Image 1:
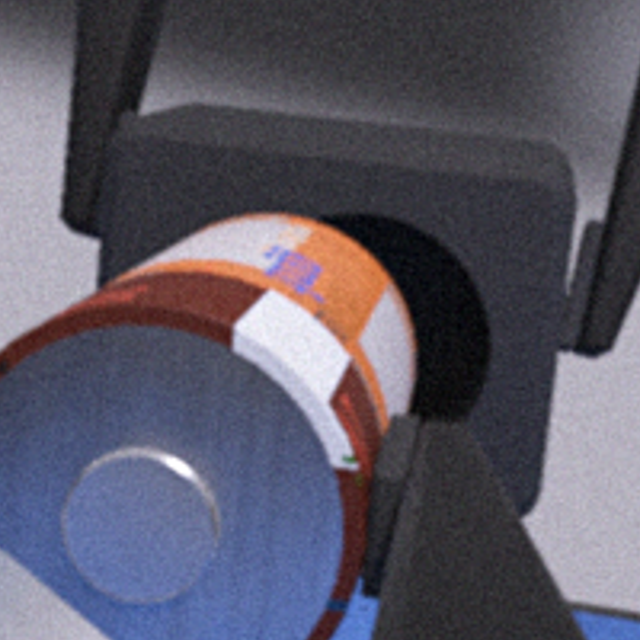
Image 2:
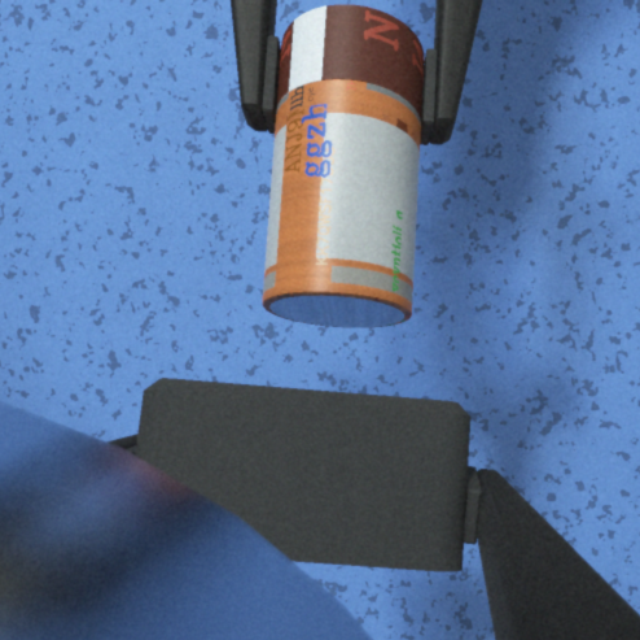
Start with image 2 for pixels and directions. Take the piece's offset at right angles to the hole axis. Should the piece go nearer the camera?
No
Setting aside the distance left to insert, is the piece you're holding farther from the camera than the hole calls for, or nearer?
Nearer
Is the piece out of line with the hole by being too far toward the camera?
Yes
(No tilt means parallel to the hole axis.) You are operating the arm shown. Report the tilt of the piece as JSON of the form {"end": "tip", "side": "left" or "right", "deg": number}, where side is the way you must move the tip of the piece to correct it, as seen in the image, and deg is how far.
{"end": "tip", "side": "left", "deg": 2}
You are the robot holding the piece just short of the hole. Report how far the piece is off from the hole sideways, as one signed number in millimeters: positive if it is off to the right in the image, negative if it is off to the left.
+7.6 mm
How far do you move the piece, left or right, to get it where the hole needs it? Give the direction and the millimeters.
7.6 mm left
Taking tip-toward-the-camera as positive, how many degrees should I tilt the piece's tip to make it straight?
2 degrees
